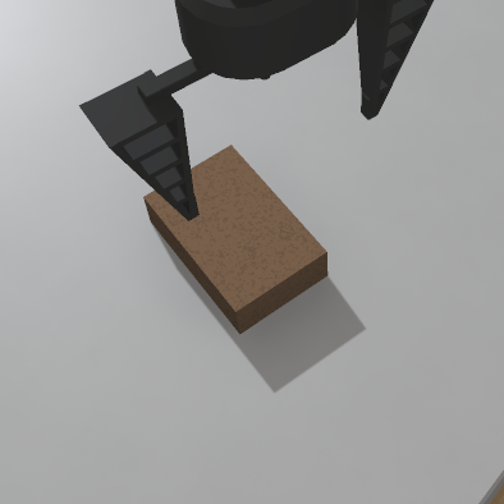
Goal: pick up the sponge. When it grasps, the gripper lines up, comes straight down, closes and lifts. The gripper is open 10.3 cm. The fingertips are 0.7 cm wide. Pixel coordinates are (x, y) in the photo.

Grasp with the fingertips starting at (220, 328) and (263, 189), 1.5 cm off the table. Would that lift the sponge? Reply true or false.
false
